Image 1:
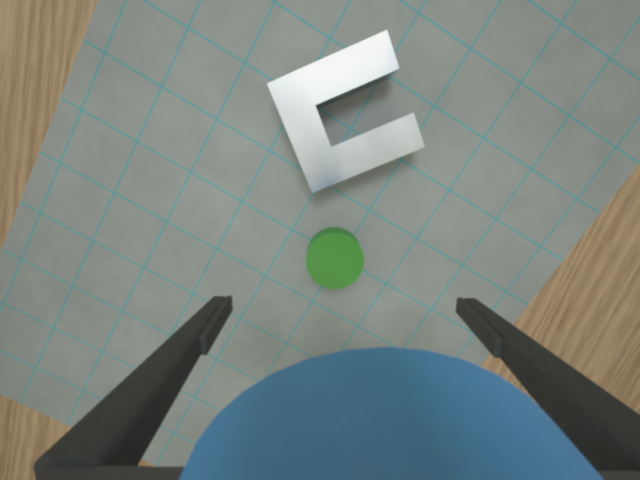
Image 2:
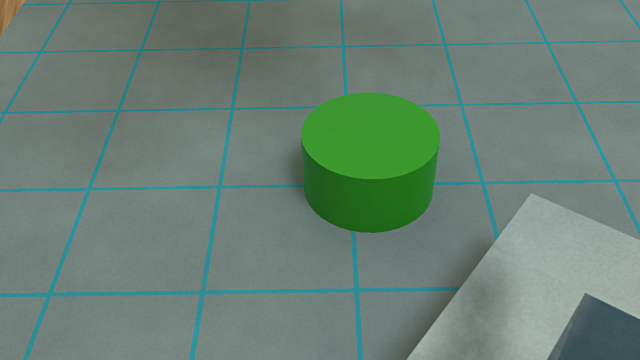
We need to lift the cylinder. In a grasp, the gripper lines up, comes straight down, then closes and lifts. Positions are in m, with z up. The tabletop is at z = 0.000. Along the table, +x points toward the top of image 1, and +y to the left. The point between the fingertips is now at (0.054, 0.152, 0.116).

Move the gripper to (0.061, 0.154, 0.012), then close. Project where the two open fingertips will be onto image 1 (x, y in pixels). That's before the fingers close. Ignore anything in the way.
(264, 233) and (399, 234)

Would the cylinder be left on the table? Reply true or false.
true

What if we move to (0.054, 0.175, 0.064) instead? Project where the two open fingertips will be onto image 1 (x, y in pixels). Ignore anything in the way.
(215, 265) and (382, 267)

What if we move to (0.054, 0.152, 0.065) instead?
(254, 265) and (423, 267)

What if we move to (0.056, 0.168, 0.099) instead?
(208, 283) and (410, 285)

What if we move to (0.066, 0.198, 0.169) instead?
(23, 336) and (364, 339)

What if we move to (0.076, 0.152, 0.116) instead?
(229, 253) and (460, 254)

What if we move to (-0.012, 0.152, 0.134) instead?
(231, 460) and (457, 462)

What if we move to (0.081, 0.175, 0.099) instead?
(189, 231) and (397, 232)

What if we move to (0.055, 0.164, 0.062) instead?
(234, 261) and (400, 262)
